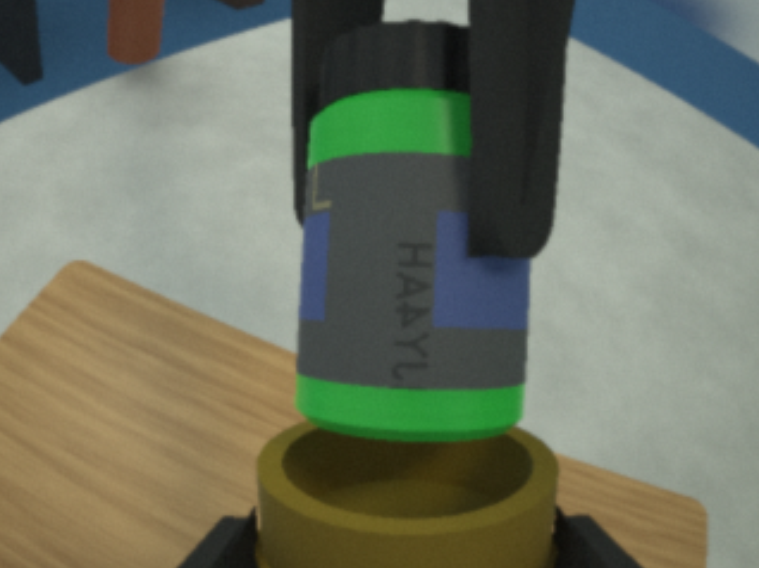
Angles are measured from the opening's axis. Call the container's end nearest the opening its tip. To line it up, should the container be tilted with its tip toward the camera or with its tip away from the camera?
Tilt it 11° with its tip away from the camera.

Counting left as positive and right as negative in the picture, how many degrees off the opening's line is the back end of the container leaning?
-2°

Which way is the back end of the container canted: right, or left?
It's canted right.

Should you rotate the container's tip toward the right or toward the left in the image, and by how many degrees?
Toward the right, 2°
